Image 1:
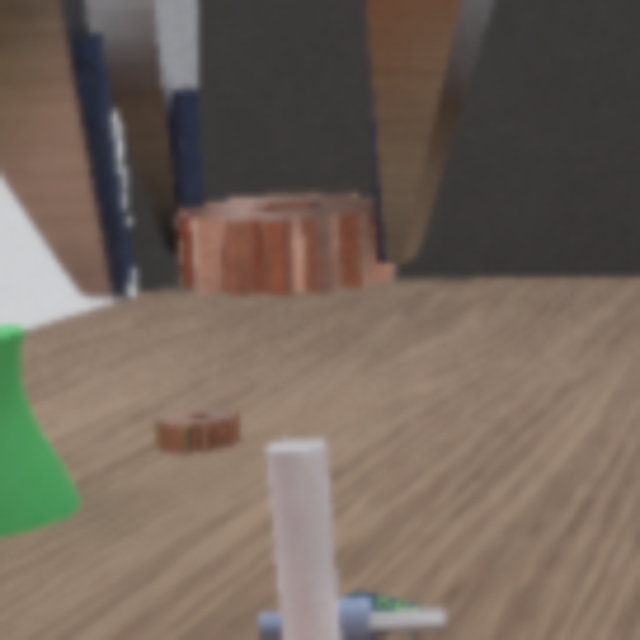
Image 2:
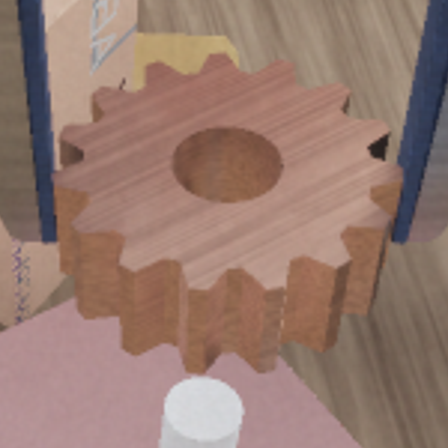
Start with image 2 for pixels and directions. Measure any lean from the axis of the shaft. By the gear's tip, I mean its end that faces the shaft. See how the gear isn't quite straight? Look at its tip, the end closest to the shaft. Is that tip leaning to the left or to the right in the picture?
Right
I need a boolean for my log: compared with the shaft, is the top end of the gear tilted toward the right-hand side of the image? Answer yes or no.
no
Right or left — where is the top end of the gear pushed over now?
It is pushed over to the left.
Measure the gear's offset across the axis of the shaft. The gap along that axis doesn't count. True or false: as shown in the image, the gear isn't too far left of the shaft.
False
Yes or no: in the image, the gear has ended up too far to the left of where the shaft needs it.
Yes
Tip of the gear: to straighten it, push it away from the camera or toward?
Away
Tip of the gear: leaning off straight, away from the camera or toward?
Toward
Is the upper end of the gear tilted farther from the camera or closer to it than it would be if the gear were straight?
farther
